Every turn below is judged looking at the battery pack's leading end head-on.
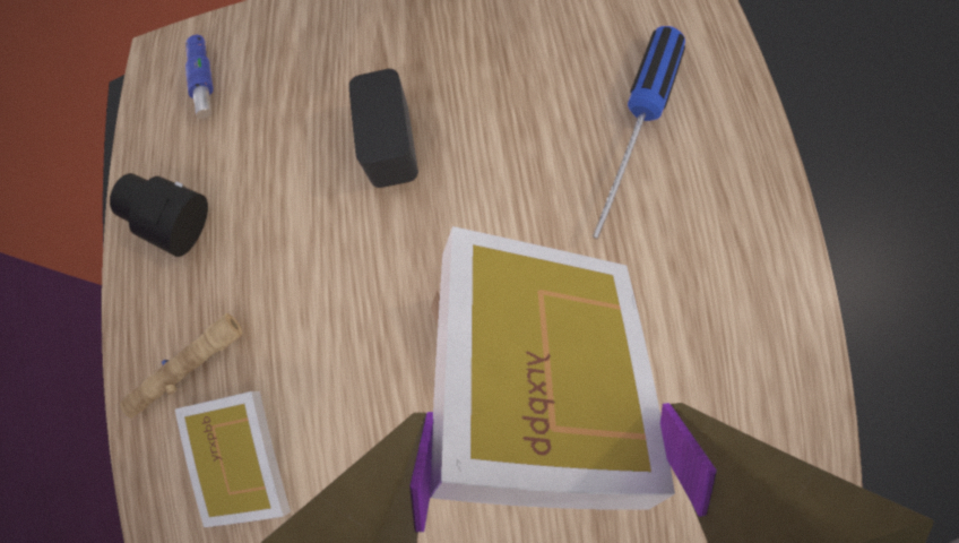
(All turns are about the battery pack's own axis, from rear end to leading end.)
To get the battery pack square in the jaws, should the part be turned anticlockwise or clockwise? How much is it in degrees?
18 degrees clockwise
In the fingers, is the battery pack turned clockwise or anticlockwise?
anticlockwise
